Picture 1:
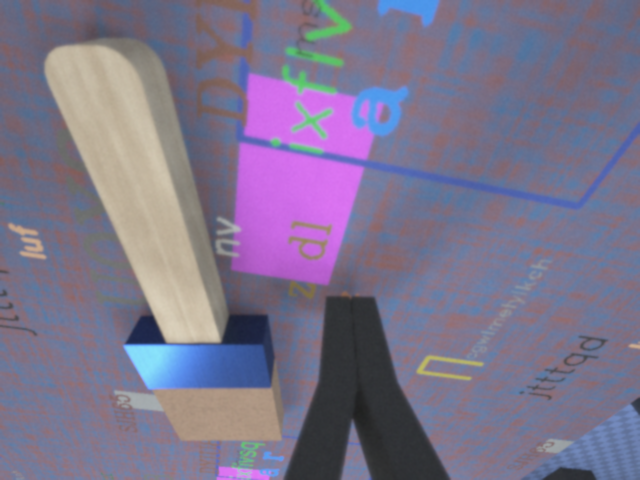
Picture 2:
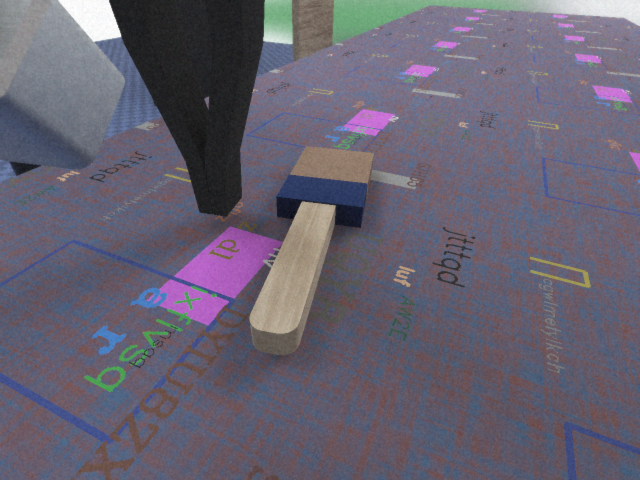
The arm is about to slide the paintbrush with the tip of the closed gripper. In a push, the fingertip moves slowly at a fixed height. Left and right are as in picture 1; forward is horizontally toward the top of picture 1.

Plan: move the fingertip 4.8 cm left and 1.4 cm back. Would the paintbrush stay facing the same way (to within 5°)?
Yes

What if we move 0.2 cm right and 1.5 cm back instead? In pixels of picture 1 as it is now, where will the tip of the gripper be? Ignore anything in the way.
(352, 347)

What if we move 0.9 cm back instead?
(347, 336)
